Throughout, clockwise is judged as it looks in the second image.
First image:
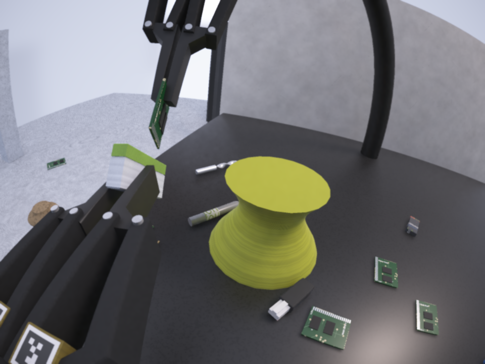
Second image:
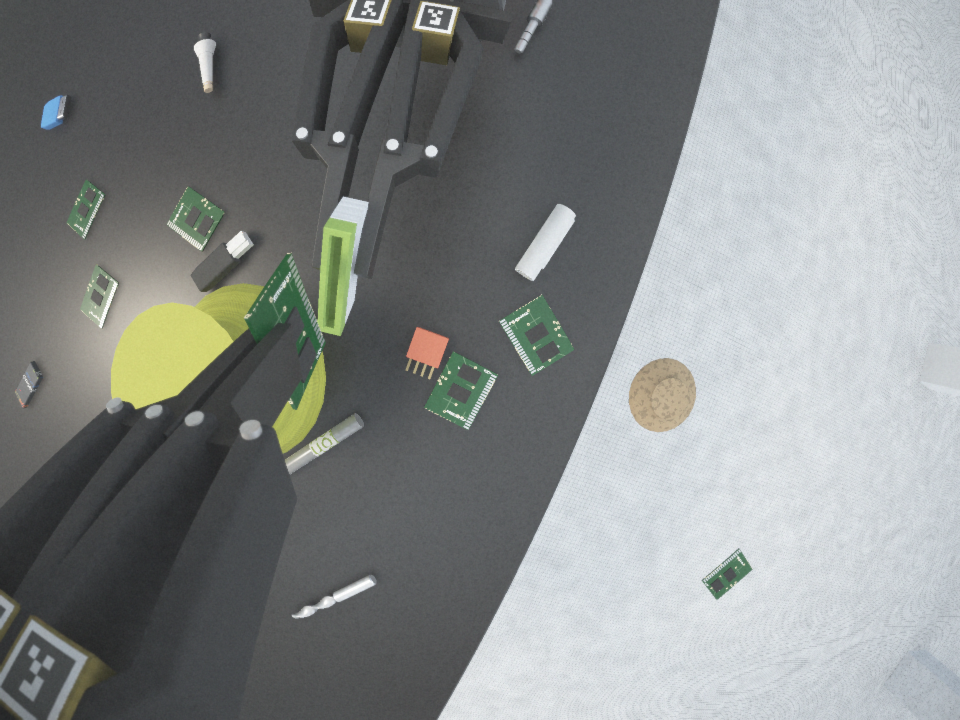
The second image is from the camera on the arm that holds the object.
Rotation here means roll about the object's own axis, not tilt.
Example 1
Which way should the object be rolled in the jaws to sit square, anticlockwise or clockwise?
Clockwise
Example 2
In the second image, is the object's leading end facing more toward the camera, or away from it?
Away
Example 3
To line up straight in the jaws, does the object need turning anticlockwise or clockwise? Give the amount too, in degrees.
Clockwise, 4°
